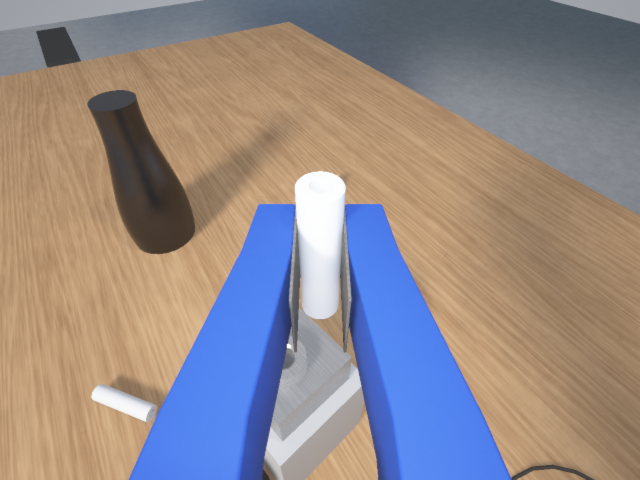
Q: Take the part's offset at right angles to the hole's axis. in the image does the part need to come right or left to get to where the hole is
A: left

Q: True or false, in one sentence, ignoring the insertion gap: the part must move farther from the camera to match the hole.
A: True, it must move farther from the camera.

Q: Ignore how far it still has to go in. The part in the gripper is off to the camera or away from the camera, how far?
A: To the camera, 25.3 mm.

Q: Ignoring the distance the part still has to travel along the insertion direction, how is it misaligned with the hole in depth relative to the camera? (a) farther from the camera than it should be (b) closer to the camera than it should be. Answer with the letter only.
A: b
